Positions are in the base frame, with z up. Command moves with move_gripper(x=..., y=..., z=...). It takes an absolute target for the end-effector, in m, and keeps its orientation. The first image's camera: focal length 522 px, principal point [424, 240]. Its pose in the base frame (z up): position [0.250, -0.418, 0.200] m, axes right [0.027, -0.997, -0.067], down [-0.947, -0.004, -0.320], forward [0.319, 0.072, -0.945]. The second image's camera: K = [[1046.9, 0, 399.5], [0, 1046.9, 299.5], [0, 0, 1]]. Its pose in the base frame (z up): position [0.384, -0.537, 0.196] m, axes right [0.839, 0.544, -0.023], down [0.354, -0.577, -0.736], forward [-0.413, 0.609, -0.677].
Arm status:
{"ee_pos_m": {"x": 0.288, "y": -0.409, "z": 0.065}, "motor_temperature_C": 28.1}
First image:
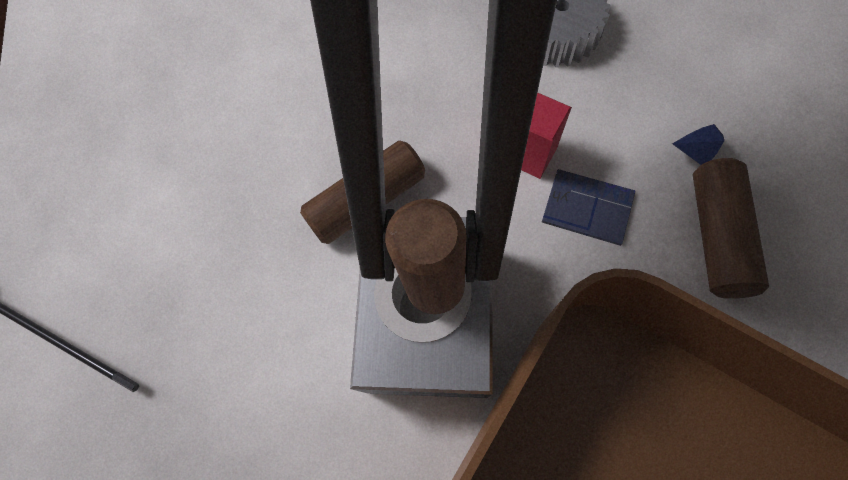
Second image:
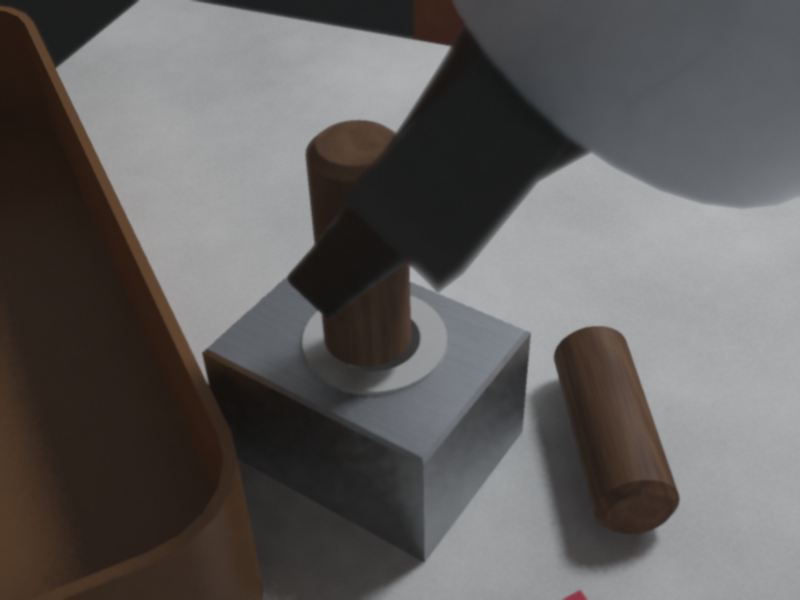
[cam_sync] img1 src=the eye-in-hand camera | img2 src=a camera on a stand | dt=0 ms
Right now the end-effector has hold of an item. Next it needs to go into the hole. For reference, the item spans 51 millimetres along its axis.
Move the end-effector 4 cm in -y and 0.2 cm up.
move_gripper(x=0.288, y=-0.449, z=0.067)
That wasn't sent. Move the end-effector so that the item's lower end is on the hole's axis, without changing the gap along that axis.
move_gripper(x=0.287, y=-0.405, z=0.065)
